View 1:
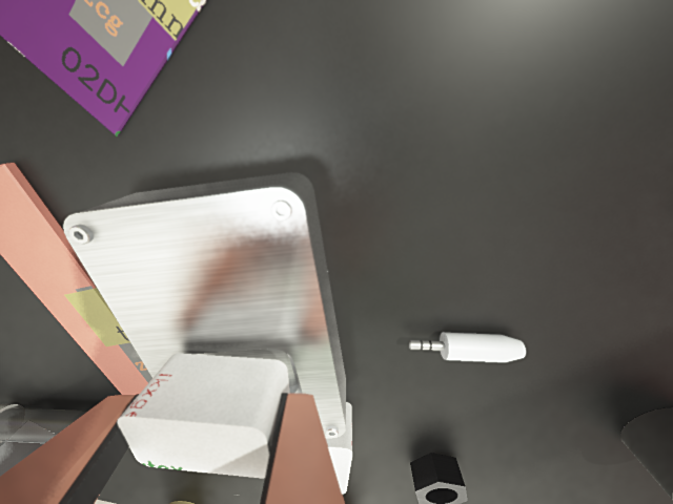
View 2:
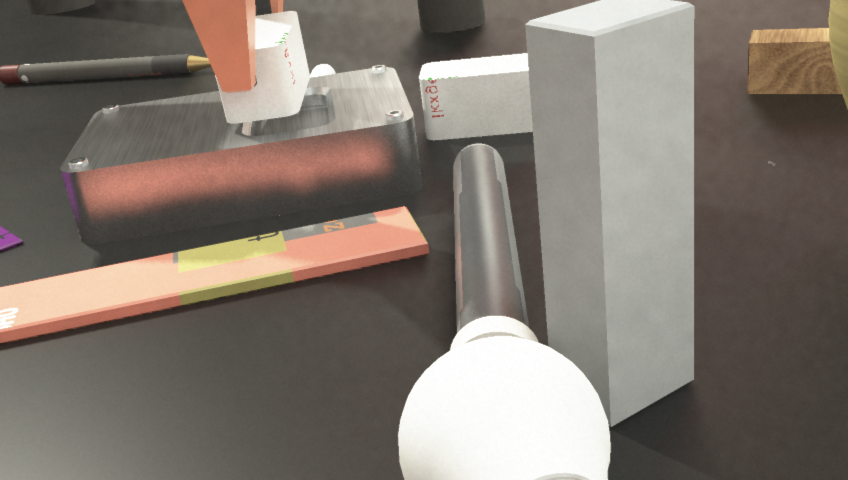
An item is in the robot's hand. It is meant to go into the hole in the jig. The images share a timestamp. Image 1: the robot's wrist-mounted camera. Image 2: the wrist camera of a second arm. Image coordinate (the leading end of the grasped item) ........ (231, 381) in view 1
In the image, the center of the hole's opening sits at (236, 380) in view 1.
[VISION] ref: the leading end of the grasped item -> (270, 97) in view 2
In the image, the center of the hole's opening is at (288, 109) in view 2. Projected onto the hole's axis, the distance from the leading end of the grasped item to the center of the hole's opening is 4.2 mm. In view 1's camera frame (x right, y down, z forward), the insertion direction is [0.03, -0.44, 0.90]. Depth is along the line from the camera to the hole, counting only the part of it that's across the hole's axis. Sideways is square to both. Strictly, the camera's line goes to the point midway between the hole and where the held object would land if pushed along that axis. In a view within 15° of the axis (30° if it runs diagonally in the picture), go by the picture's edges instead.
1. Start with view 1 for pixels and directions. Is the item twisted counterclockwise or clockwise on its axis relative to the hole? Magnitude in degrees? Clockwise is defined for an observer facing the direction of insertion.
7° clockwise
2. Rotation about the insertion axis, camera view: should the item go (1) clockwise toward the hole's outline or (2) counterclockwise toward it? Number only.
2
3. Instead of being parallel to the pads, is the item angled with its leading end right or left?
right
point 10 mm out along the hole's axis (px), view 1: (224, 407)
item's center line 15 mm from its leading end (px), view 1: (208, 425)
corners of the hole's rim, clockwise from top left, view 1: (169, 360), (285, 352), (299, 399), (194, 405)
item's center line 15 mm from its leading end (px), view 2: (259, 50)
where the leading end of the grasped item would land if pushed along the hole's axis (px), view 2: (272, 110)
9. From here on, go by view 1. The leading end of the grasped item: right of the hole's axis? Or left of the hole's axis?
left
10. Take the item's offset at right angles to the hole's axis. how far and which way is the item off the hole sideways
1.4 mm left
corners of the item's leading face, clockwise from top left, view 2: (245, 82), (311, 73), (298, 114), (224, 125)
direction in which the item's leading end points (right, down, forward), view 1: [0.09, -0.41, 0.91]
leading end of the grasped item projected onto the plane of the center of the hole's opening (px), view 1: (236, 370)
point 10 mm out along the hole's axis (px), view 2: (283, 78)
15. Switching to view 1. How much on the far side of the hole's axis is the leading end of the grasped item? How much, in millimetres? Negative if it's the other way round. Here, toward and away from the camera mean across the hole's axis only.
-5.1
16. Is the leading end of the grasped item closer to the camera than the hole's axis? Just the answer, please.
yes
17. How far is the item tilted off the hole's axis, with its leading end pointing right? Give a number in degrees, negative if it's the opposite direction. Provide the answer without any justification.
3
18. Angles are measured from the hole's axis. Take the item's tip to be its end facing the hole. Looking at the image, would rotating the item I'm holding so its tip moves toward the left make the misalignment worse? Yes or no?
No
